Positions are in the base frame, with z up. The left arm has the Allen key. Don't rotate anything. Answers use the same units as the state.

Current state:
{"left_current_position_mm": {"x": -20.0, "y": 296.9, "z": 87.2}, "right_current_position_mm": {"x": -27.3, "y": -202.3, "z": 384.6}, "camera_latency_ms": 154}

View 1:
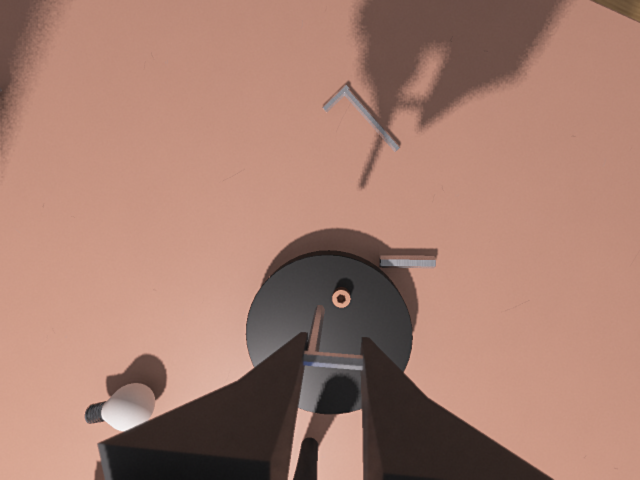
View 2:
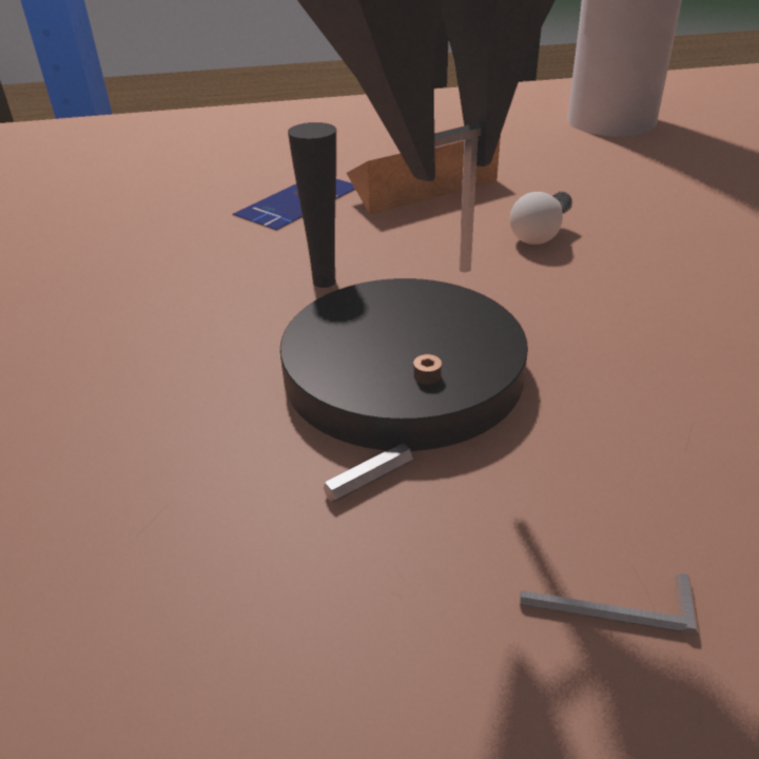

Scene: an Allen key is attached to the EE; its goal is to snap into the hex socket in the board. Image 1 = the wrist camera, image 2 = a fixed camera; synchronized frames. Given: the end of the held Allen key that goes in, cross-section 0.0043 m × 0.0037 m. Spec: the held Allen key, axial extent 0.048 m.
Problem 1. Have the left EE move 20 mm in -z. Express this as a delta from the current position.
{"x": 0.0, "y": 0.0, "z": -20.0}
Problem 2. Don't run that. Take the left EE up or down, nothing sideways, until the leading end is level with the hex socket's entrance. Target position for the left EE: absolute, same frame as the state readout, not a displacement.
{"x": -20.0, "y": 296.9, "z": 49.1}
